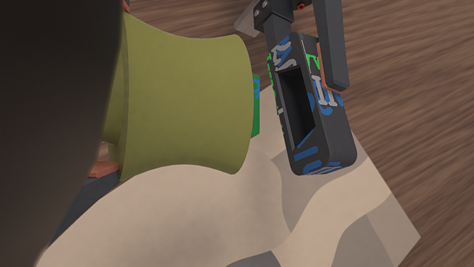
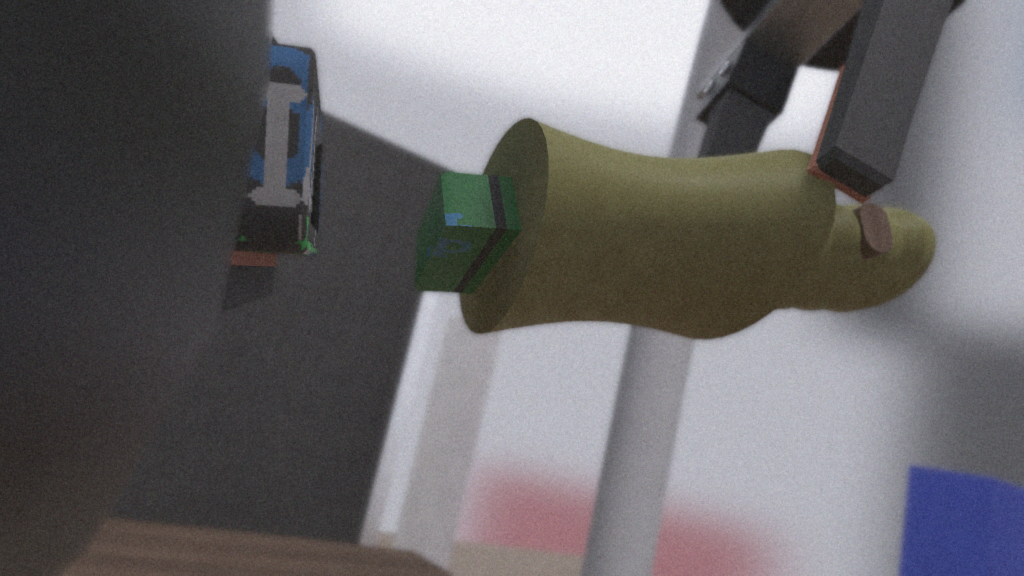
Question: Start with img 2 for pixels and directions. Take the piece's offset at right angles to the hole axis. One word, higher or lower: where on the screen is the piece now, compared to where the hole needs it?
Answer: lower
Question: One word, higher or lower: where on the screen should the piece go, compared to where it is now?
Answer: higher
